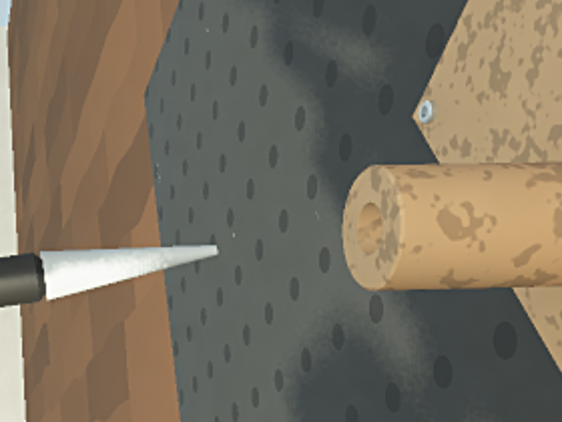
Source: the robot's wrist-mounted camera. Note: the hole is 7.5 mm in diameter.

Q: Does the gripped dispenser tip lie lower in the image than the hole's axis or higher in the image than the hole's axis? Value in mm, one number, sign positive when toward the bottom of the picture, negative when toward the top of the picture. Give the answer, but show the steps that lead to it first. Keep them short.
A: Tip at [216, 250], hole at [369, 228]
Gap along the axis ≈ 27.6 mm
Pushed straight in, it lands at [429, 245]
Its miss has a component of 18.0 px toward the bottom of the picture
Scale that way ≈ 7.38 px/mm
Offset = 18.0 / 7.38 = 2.4 mm
=> 2.4
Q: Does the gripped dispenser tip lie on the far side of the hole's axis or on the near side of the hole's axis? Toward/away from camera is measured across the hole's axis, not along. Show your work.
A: Tip at [216, 250], hole at [369, 228]
Gap along the axis ≈ 27.6 mm
Pushed straight in, it lands at [429, 245]
Its miss has a component of 60.6 px to the near side
Scale that way ≈ 3.79 px/mm
Offset = 60.6 / 3.79 = 16.0 mm
=> Near side
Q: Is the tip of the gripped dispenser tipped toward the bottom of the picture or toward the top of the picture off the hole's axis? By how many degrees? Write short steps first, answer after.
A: Tip at [216, 250]
20 mm back along its center line: [58, 273]
If it were straight, that would be at [58, 253]
The difference has a component of 20.4 px toward the bottom of the picture
At about 7.95 px/mm, that's 20.4 / 7.95 = 2.6 mm
Its tail end leans asin(2.6 / 20) = 7° that way, so its tip points toward the top of the picture
=> 7° up
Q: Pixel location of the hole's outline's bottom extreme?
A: [369, 254]
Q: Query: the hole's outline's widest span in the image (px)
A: 52
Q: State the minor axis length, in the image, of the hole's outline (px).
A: 25
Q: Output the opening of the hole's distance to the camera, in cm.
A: 14.3 cm
